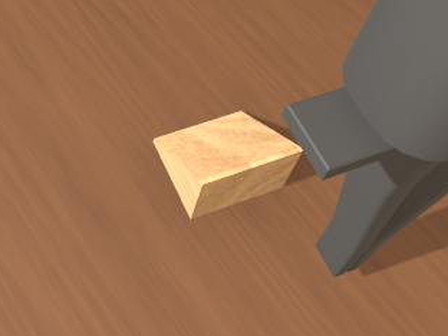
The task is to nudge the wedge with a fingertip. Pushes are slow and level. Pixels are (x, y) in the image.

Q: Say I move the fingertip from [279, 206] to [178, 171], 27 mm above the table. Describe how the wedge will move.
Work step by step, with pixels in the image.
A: In the image, it goes mostly left.
The center of mass is at [226, 162]. Projected to the push's height, it's at [233, 146].
The push's line passes below the center of mass.
Pushing left, below the center of mass, turns it clockwise.
Answer: It slides, and turns clockwise by about 30° (seen from above).
